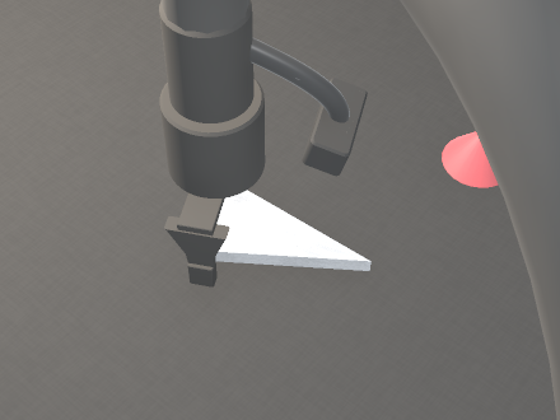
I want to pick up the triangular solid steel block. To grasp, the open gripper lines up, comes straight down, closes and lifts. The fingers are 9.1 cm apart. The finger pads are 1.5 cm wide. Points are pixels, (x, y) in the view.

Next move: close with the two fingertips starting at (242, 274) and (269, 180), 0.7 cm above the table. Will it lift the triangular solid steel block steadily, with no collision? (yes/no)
yes
